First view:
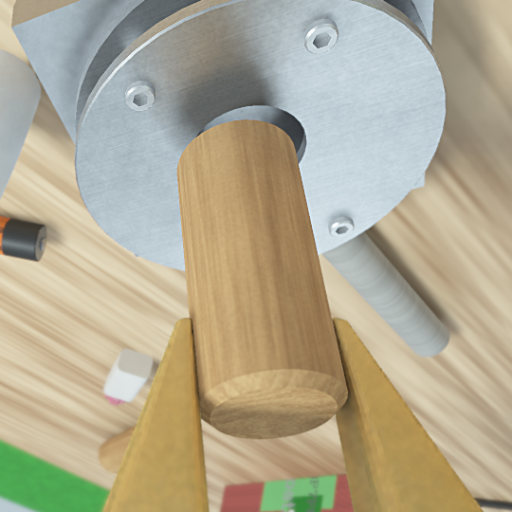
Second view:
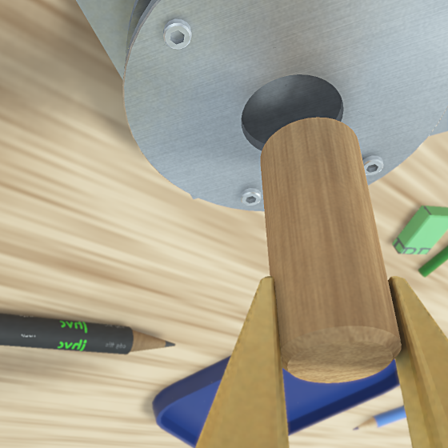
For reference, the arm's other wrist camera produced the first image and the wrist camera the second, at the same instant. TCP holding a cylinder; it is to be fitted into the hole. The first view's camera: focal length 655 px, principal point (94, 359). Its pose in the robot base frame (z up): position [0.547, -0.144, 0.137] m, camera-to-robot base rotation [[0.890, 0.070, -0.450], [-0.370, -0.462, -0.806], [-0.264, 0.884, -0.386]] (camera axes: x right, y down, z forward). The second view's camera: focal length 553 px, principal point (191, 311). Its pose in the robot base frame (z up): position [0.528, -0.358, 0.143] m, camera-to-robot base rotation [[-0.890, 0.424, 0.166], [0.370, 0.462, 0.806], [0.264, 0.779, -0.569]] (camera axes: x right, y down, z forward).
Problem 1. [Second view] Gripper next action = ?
Shift the cylinder 0.30 cm to the left and 0.55 cm nearer to the camera. Then slide it straight in.
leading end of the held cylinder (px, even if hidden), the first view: (234, 160)
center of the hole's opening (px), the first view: (246, 153)
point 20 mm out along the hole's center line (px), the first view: (257, 220)
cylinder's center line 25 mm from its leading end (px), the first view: (248, 251)
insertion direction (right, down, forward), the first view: [0.00, -0.87, 0.50]
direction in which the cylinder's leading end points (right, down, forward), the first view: [0.00, -0.87, 0.50]
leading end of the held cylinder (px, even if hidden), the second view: (308, 150)
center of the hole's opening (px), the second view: (291, 118)
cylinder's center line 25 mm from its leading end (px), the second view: (319, 226)
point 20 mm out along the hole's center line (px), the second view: (299, 175)
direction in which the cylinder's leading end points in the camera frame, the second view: [0.00, -0.87, 0.50]
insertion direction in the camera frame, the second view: [0.00, -0.87, 0.50]
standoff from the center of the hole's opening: 0.70 cm
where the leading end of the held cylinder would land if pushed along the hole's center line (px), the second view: (305, 131)
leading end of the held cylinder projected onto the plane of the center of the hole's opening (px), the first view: (231, 138)
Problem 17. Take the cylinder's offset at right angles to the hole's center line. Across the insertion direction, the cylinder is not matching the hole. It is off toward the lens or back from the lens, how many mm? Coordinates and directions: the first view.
Toward the lens, 5.6 mm.
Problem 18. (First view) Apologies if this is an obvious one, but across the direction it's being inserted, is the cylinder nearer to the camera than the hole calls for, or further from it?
nearer
